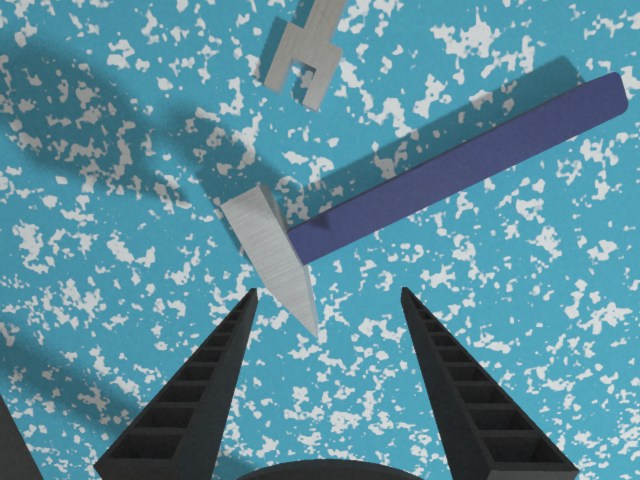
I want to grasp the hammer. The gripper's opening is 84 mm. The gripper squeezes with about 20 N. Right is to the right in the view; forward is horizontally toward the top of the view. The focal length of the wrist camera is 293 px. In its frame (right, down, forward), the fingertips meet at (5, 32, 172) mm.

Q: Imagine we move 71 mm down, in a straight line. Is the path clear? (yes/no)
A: no

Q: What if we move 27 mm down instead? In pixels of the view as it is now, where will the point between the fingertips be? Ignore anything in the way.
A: (328, 279)

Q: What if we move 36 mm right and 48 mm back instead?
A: (386, 368)

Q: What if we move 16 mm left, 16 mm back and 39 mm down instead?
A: (306, 294)

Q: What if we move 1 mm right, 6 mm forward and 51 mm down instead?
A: (330, 260)

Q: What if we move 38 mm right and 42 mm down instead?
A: (381, 272)

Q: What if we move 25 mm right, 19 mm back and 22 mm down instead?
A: (366, 308)

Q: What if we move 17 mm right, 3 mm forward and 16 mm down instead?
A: (355, 280)

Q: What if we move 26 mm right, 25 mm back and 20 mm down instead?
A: (367, 319)
